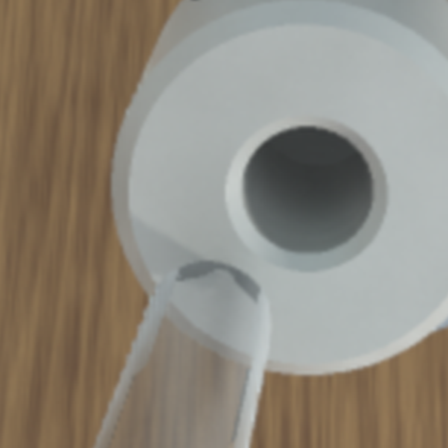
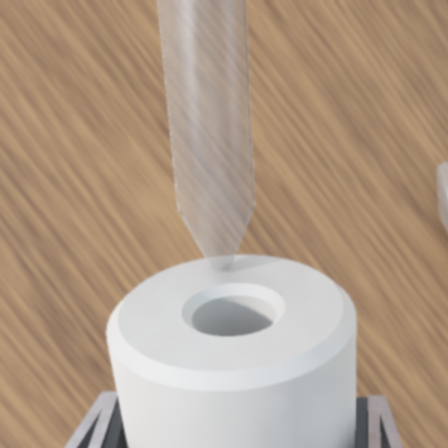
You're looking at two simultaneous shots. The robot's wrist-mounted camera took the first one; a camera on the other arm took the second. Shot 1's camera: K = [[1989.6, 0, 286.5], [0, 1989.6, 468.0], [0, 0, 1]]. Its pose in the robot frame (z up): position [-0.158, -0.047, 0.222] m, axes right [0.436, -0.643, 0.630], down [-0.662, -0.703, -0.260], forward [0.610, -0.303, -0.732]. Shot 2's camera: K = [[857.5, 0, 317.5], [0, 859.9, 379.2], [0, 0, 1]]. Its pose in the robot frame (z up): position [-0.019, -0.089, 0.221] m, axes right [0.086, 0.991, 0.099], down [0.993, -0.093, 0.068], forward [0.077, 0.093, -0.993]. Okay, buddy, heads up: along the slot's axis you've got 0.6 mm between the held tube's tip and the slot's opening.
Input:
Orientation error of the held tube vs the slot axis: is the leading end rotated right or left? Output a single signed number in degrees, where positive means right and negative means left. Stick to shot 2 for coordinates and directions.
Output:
-1

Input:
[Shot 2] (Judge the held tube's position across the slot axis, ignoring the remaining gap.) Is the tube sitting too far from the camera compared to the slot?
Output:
Yes
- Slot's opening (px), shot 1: (306, 195)
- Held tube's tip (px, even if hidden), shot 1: (219, 283)
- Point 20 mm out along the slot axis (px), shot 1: (298, 264)
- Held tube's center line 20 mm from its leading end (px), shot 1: (199, 357)
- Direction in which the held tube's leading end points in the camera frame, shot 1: [0.06, -0.41, 0.91]
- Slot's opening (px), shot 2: (233, 308)
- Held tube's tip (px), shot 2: (220, 267)
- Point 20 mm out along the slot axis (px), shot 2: (222, 184)
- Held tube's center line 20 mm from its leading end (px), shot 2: (212, 148)
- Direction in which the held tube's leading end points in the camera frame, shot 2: [0.00, 0.82, 0.58]
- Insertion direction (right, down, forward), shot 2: [0.02, 0.81, 0.58]
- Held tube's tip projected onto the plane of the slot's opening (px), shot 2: (221, 271)
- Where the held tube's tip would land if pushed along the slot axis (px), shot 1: (220, 281)
